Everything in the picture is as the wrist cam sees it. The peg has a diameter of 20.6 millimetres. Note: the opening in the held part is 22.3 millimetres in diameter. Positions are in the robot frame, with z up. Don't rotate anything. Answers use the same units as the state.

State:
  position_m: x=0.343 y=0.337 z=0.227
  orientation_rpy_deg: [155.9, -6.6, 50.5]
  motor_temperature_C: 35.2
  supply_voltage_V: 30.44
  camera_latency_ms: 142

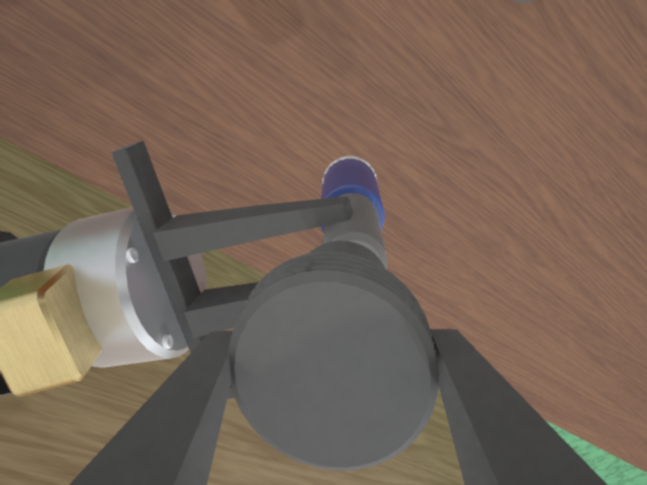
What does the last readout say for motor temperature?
35.2 C
